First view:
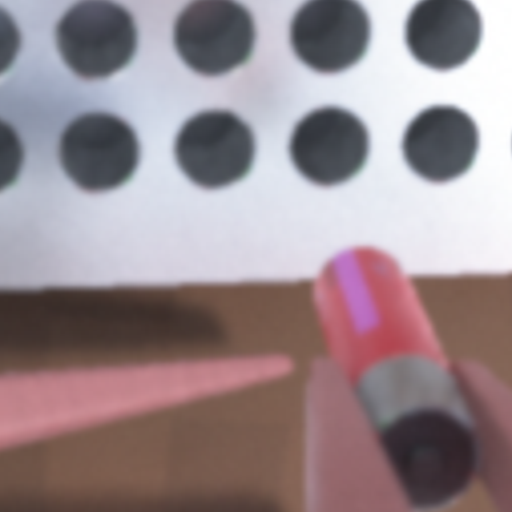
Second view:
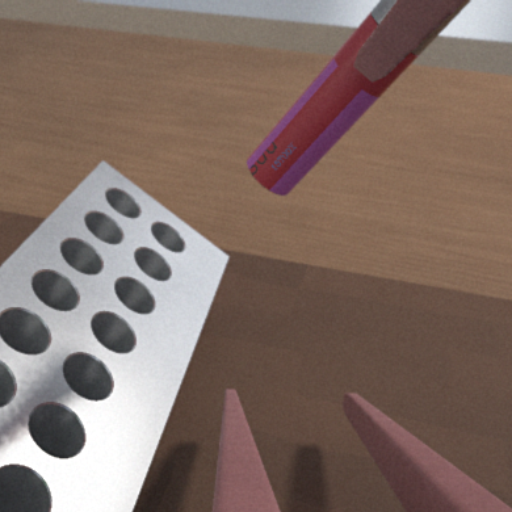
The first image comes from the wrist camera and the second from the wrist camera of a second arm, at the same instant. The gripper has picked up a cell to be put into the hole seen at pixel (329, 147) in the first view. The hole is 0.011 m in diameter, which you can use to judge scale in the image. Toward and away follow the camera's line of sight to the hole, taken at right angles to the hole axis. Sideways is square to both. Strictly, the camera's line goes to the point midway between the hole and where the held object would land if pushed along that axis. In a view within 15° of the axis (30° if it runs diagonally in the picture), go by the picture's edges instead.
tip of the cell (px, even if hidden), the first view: (360, 289)
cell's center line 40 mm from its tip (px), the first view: (416, 442)
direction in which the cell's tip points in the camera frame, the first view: [0.06, -0.27, 0.96]
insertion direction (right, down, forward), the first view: [0.01, -0.27, 0.96]
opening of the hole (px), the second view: (135, 295)
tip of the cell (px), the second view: (267, 176)
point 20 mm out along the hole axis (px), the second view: (182, 239)
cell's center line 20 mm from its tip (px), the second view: (340, 94)
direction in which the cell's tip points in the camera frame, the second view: [-0.52, 0.57, 0.64]
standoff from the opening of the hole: 45 mm
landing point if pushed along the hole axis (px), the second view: (145, 314)
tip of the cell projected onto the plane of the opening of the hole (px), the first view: (302, 179)
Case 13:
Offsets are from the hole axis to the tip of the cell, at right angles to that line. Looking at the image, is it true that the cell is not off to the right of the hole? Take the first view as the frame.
Yes
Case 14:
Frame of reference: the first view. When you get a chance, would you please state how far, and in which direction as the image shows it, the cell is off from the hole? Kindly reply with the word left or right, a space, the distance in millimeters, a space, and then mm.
left 5 mm
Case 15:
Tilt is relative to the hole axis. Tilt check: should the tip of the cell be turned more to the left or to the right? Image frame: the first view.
left
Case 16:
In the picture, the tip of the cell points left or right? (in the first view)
right
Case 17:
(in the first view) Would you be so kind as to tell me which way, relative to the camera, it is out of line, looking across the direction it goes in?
Away from the camera
